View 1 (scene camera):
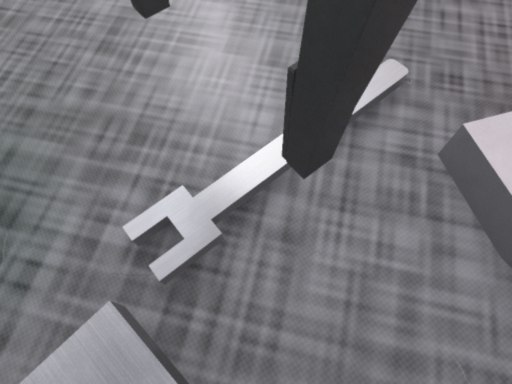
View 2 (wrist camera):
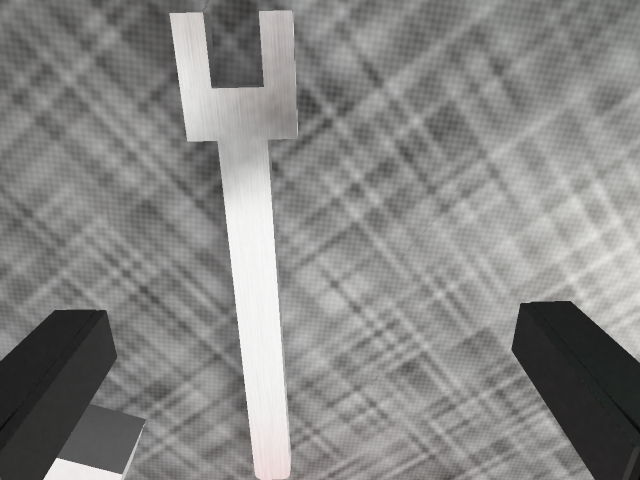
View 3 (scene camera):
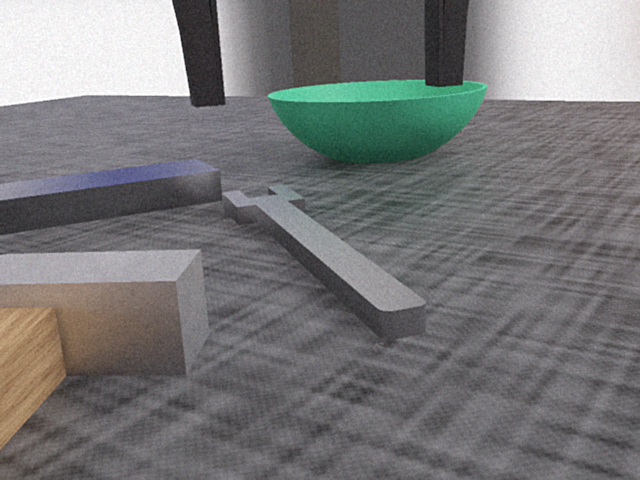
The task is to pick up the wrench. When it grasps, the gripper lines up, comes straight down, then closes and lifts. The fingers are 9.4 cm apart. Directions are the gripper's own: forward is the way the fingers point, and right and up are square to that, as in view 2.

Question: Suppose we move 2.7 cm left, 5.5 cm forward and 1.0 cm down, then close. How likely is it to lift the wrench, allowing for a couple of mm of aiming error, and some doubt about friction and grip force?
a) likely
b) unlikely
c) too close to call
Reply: a

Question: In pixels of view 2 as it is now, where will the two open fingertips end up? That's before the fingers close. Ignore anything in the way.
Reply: (101, 264) and (369, 260)
